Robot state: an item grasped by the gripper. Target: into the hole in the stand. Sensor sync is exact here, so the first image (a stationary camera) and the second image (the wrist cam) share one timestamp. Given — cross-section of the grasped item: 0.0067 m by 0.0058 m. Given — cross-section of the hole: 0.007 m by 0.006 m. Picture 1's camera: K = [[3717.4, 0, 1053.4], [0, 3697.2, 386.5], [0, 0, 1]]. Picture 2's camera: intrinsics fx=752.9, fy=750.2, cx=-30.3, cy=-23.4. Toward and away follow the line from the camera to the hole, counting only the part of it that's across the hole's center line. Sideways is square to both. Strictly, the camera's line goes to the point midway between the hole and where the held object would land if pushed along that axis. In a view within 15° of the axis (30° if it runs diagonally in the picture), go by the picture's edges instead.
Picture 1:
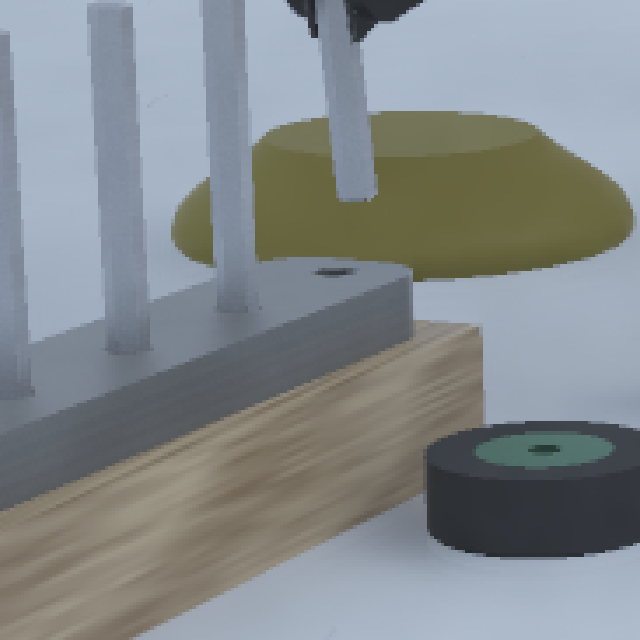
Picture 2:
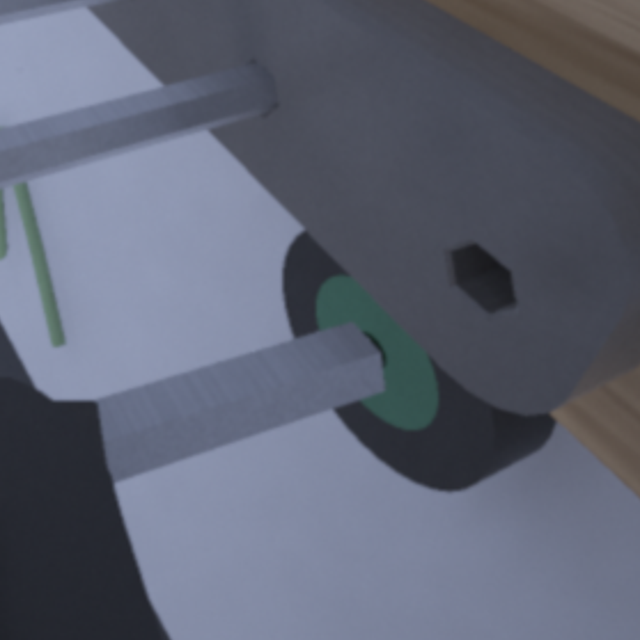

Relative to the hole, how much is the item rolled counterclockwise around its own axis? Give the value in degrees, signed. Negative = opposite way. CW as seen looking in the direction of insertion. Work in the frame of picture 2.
+2
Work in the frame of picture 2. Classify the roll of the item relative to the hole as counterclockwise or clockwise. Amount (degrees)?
2° counterclockwise
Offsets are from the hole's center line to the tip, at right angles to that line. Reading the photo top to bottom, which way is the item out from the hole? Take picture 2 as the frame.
Toward the bottom
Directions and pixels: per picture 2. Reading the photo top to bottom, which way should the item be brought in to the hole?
Toward the top
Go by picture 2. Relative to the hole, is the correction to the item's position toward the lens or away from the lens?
Toward the lens
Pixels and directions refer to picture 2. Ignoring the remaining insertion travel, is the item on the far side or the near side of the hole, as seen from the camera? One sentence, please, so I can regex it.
It is on the far side.
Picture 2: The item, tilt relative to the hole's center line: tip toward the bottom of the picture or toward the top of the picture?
Down
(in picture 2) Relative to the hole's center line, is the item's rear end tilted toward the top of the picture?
Yes
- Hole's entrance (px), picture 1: (336, 271)
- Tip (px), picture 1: (357, 198)
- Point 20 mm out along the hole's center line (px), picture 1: (331, 156)
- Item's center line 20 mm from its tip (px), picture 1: (344, 83)
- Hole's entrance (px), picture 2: (479, 279)
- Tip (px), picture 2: (360, 356)
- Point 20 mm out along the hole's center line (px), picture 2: (312, 349)
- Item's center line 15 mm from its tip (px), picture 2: (222, 401)
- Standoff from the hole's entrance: 13.1 mm
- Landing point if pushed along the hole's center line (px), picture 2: (463, 312)
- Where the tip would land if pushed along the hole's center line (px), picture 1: (360, 273)
